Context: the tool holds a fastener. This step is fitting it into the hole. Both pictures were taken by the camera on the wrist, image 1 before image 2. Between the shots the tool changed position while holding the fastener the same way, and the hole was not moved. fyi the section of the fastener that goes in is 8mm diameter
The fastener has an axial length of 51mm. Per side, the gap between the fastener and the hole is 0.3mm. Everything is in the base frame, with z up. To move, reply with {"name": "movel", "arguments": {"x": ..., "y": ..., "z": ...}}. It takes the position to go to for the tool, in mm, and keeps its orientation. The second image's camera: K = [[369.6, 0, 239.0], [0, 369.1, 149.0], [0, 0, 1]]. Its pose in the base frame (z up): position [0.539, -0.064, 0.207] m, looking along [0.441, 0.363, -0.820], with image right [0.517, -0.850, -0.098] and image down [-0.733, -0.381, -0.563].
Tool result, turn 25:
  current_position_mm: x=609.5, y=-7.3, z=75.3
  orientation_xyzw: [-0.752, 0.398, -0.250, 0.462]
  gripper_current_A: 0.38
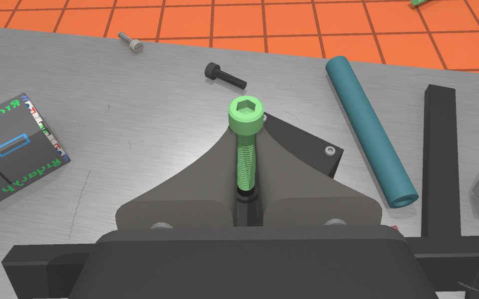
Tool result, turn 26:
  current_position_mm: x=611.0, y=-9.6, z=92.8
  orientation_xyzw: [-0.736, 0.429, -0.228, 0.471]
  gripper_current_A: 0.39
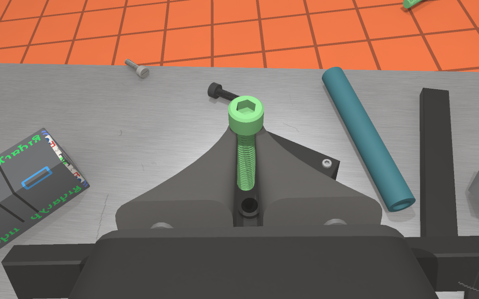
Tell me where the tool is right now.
x=611.0, y=-9.6, z=92.8

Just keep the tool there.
{"name": "movel", "arguments": {"x": 611.0, "y": -9.6, "z": 92.8}}

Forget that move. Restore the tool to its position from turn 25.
{"name": "movel", "arguments": {"x": 609.5, "y": -7.3, "z": 75.3}}
